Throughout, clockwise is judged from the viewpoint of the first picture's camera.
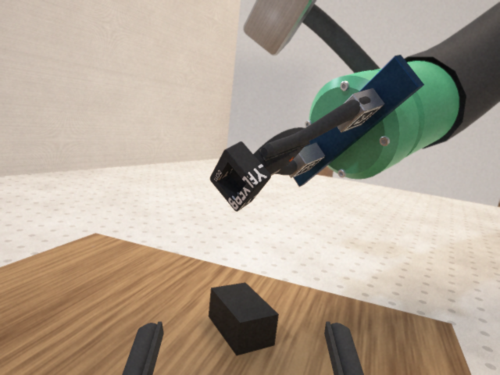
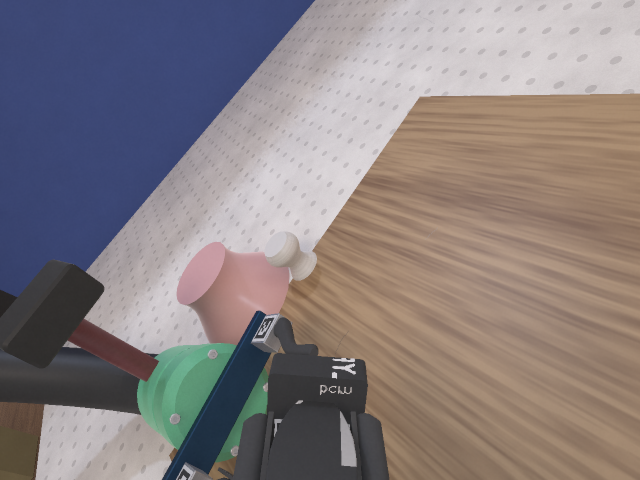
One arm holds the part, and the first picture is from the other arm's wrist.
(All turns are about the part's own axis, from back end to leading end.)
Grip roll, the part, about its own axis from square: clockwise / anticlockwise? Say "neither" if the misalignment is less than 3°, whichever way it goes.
anticlockwise

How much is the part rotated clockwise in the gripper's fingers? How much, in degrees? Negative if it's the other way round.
-4
